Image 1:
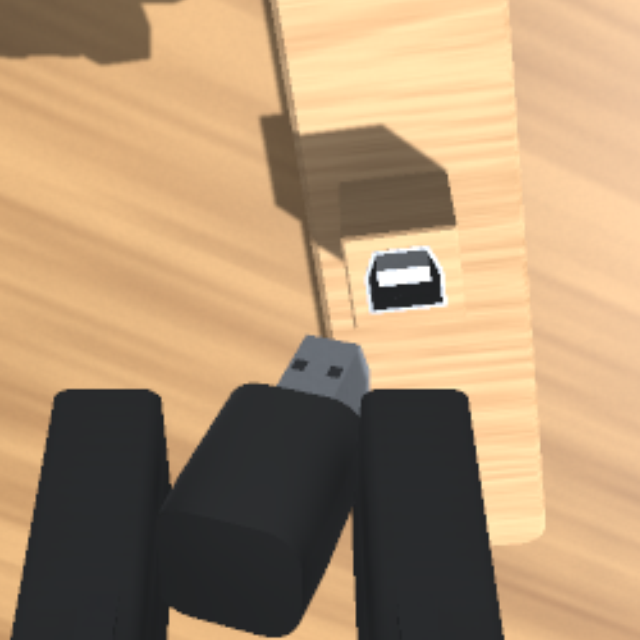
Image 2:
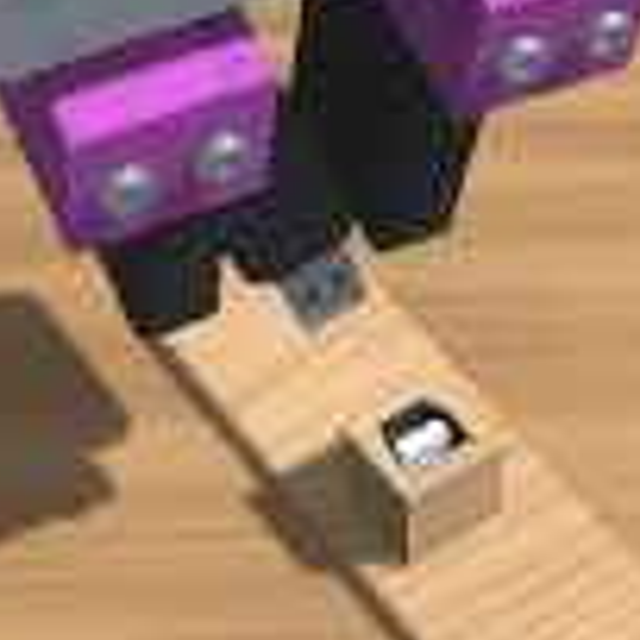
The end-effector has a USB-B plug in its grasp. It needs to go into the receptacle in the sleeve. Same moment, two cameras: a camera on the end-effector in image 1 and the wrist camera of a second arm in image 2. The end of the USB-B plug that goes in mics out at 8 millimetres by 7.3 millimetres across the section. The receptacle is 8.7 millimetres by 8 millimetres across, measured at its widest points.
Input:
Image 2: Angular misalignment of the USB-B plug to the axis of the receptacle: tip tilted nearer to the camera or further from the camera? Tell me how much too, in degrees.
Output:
4° further
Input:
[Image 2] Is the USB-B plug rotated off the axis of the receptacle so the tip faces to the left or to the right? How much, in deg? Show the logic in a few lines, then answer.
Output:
Tip at (325, 295)
10 mm back along its center line: (295, 241)
If it were straight, that would be at (321, 232)
The difference has a component of 26.6 px to the left
At about 9.73 px/mm, that's 26.6 / 9.73 = 2.7 mm
Its rear end leans asin(2.7 / 10) = 16° that way, so its tip points to the right
=> 16° right
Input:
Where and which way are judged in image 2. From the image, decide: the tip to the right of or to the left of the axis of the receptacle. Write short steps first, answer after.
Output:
Tip at (325, 295), receptacle at (421, 433)
Gap along the axis ≈ 24.7 mm
Pushed straight in, it lands at (335, 431)
Its miss has a component of 86.0 px to the left
Scale that way ≈ 8.56 px/mm
Offset = 86.0 / 8.56 = 10.0 mm
=> left
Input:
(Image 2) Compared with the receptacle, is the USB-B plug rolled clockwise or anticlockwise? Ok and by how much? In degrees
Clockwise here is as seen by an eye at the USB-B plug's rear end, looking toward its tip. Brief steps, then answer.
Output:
Across its tip, its midline runs from (293, 314) to (357, 275)
Matched to the receptacle, that would run from (296, 318) to (354, 272)
So it's rolled about 9° clockwise
=> 9° clockwise
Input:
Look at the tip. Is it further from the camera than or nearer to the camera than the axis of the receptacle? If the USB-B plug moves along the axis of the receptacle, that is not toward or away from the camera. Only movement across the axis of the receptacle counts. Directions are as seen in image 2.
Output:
further
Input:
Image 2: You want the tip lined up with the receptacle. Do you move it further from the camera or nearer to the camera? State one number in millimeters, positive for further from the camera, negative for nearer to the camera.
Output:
-0.7
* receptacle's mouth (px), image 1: (404, 279)
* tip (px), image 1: (332, 368)
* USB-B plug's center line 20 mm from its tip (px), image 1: (268, 492)
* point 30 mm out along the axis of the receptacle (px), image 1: (420, 442)
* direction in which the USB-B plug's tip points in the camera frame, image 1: [0.32, -0.40, 0.86]
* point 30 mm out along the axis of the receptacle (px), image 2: (419, 264)
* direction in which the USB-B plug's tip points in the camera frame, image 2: [0.32, 0.40, 0.86]
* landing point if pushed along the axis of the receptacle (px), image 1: (332, 244)
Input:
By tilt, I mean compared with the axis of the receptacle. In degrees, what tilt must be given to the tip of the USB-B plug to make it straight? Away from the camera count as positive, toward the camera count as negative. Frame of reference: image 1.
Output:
-4°
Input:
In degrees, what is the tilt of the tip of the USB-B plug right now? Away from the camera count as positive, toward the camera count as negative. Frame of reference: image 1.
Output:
+4°
